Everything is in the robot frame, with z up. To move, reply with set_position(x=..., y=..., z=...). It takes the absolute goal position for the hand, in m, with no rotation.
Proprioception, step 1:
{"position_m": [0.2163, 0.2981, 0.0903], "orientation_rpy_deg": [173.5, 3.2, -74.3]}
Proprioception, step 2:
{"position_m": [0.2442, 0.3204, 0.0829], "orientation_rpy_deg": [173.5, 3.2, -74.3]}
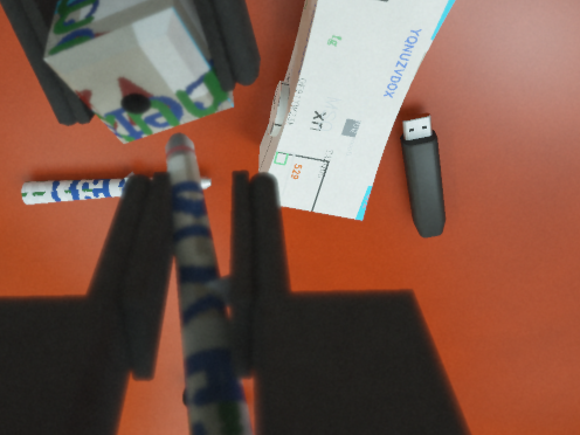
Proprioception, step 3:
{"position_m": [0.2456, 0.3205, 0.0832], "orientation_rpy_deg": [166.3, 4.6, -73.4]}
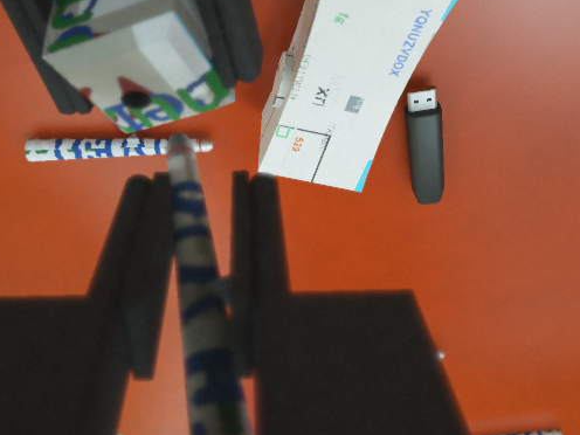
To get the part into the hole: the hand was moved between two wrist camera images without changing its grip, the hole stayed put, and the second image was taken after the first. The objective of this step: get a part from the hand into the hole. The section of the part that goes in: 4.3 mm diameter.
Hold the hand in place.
set_position(x=0.2456, y=0.3205, z=0.0832)

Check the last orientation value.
[166.3, 4.6, -73.4]
